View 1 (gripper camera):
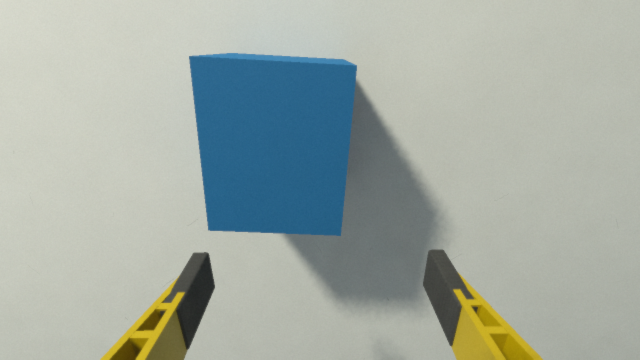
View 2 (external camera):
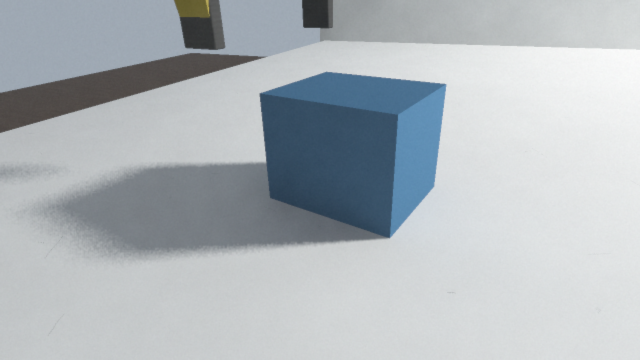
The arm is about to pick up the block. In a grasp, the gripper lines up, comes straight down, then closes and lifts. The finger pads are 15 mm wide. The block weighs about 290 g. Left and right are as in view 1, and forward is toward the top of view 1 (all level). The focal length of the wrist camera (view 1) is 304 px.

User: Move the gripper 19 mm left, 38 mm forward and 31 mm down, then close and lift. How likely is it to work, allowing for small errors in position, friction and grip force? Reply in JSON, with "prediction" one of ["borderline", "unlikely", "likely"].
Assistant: {"prediction": "likely"}

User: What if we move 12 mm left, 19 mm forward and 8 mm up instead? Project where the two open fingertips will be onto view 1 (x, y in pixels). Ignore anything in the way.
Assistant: (164, 242) and (405, 239)

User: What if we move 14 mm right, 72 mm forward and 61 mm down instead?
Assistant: (259, 70) and (433, 69)

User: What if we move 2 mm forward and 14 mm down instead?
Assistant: (221, 245) and (415, 243)

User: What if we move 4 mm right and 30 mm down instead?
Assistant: (239, 229) and (413, 227)

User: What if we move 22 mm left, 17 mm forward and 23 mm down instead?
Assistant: (174, 206) and (364, 204)

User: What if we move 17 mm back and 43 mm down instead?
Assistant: (241, 242) and (395, 241)

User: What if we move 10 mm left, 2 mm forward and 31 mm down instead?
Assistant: (210, 225) and (384, 223)
